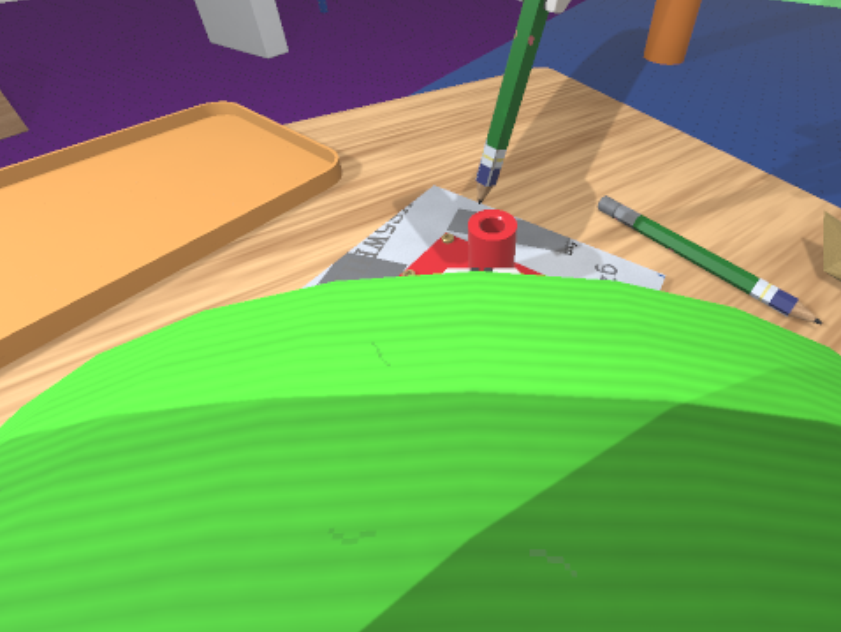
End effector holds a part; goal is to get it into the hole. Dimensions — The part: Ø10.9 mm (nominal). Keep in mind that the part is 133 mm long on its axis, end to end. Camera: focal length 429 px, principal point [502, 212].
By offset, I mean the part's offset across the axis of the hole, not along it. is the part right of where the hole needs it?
no

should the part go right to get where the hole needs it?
yes

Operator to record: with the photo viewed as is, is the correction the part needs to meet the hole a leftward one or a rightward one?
Rightward

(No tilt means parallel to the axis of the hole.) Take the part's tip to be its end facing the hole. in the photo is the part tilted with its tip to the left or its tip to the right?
left

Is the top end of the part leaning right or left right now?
Right

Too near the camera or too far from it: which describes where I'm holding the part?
Too far from it.

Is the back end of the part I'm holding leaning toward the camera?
No.

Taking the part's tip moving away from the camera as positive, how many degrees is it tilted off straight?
-3°
